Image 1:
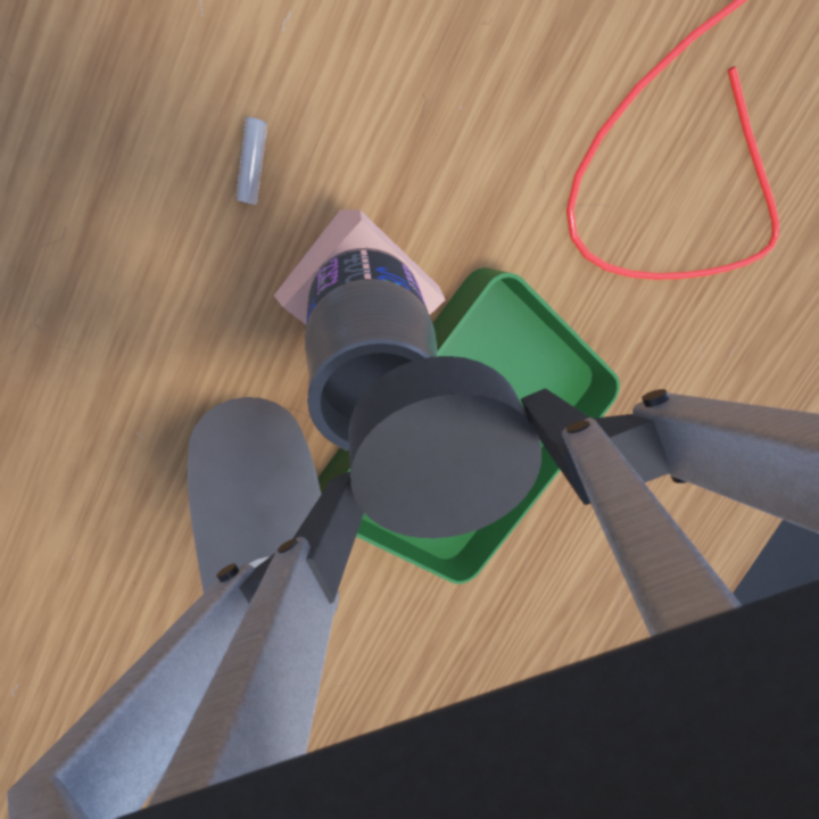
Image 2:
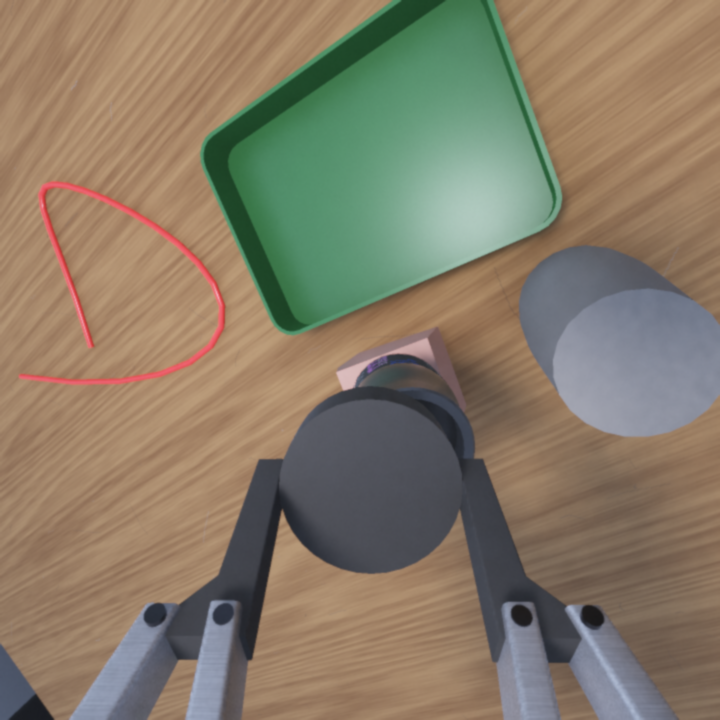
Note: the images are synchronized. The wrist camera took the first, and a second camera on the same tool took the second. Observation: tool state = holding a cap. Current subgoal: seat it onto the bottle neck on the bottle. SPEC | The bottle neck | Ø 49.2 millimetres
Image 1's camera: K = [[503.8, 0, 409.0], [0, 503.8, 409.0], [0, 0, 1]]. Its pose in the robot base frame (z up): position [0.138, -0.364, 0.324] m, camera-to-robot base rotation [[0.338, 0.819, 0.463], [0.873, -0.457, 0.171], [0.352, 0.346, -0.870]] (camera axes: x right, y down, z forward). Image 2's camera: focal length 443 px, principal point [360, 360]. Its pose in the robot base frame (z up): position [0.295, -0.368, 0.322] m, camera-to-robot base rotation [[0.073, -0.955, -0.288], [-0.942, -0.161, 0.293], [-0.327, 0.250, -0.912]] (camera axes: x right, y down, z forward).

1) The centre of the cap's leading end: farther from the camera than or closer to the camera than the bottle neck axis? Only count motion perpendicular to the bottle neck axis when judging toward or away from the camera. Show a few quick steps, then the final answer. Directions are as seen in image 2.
Image 2: leading end at [370, 464], bottle neck at [412, 449]
Image 1: leading end at [435, 431], bottle neck at [378, 403]
Let g be the gap along the axis, d the offset away from image 2's camera, and s the offset to the right in image 2
s ≈ -15.9 mm
In image 2 it looks 1.1 mm out along the axis: 0.35 g + 0.93 d + 0.12 s = 1.1
In image 1 it looks 11.0 mm out along the axis: 0.58 g - 0.72 d + 0.38 s = 11.0
Solving: g = 22.8 mm, d = -5.3 mm
Final answer: Closer

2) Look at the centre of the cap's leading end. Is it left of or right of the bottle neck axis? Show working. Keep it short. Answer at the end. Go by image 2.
Leading end at [370, 464], bottle neck at [412, 449]
Gap along the axis ≈ 22.9 mm
Pushed straight on, it lands at [370, 442]
Its miss has a component of 40.8 px left
Scale that way ≈ 2.57 px/mm
Offset = 40.8 / 2.57 = 15.9 mm
Final answer: Left
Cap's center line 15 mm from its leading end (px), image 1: [444, 463]
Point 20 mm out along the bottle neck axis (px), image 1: [383, 439]
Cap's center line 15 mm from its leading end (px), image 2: [370, 482]
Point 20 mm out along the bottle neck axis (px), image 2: [418, 469]
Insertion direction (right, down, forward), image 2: [0.02, -0.14, 0.99]
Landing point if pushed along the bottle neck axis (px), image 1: [424, 390]

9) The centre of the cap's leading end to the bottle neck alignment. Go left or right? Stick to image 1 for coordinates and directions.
Left

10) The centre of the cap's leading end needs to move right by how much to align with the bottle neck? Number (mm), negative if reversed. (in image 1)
-16.6
